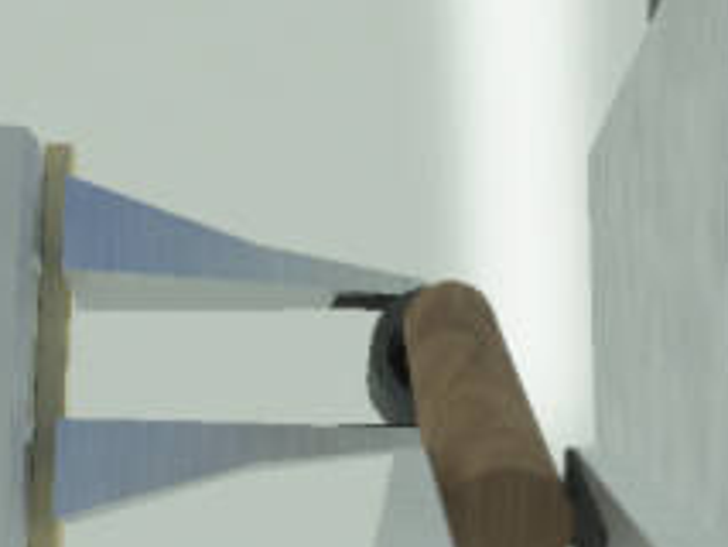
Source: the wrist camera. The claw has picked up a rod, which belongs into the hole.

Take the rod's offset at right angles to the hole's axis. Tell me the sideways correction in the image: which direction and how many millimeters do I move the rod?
Left, 1.1 mm

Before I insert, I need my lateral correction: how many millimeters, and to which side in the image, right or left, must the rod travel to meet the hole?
1.1 mm, left

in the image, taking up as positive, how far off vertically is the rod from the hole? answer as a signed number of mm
+1.9 mm

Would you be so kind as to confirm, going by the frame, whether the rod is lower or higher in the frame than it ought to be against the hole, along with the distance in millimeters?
Higher, 1.9 mm

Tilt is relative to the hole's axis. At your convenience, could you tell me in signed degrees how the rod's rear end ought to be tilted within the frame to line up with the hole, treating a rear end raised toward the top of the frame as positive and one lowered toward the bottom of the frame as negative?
+32°

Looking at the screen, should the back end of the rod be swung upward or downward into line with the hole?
upward

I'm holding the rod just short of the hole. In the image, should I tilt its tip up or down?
Down
